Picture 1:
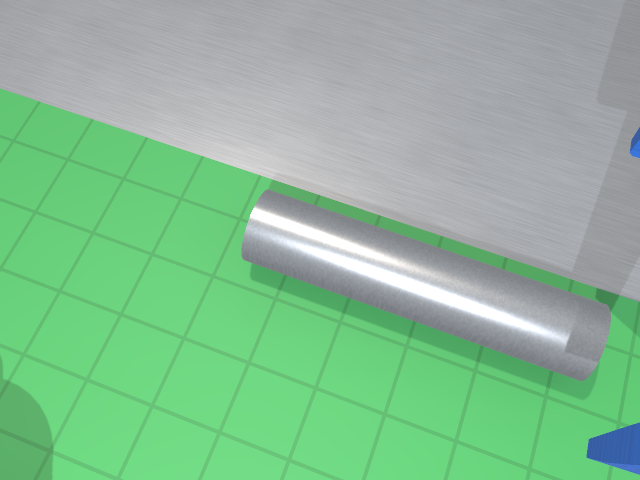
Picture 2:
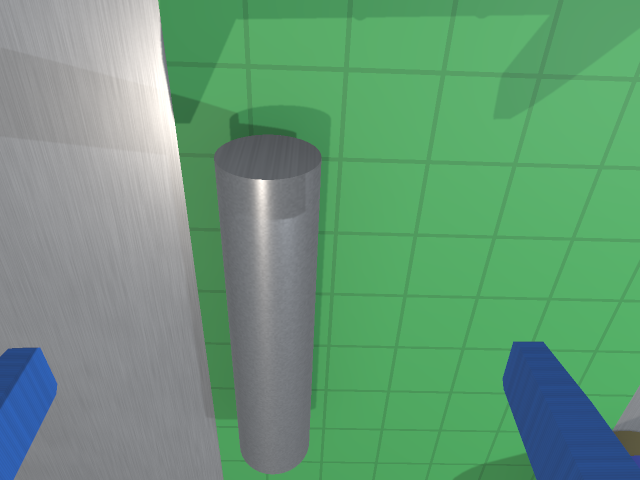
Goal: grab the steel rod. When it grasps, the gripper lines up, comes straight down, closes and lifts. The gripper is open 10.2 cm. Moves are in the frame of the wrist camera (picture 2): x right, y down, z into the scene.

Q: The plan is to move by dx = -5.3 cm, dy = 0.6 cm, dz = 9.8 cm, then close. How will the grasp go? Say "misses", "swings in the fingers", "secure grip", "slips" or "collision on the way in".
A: collision on the way in

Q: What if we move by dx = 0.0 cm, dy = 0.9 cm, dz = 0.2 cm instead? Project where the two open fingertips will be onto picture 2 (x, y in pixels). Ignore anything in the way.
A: (55, 402) and (503, 396)

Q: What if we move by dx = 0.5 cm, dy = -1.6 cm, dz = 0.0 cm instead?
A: (72, 292) and (531, 286)

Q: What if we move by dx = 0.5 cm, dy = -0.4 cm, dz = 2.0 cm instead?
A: (107, 333) and (496, 328)

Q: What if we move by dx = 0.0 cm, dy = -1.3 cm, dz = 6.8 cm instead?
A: (152, 281) and (435, 277)

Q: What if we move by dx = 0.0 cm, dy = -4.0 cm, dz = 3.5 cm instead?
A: (114, 200) and (462, 195)

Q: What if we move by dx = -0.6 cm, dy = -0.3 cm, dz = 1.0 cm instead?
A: (46, 344) and (467, 339)

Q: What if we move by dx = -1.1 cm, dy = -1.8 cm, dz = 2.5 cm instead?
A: (58, 276) and (430, 271)
